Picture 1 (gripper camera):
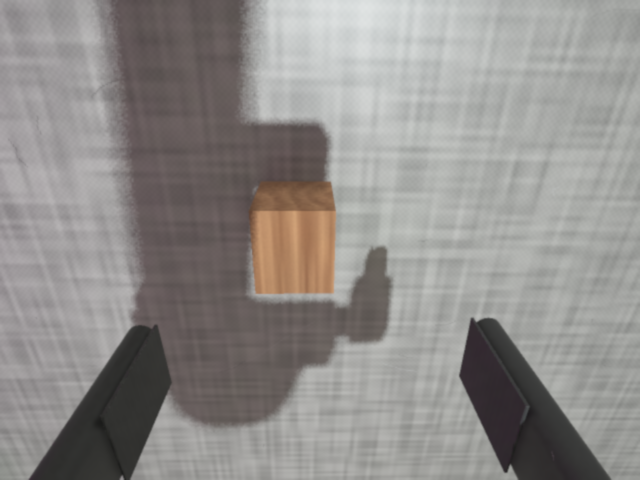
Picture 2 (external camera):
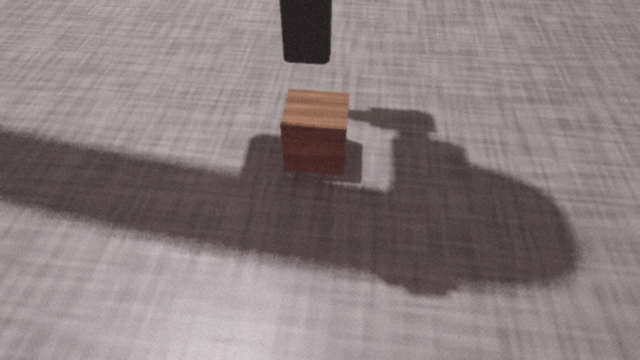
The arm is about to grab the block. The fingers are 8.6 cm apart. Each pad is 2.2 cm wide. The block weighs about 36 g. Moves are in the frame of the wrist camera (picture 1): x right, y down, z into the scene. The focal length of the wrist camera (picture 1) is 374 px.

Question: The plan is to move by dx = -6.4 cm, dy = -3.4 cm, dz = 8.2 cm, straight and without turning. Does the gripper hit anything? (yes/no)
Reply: yes

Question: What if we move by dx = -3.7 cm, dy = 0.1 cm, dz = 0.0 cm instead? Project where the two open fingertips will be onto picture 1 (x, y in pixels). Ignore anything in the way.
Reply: (35, 358) and (336, 352)

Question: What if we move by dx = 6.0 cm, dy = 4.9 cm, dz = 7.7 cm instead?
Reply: (353, 406) and (526, 402)
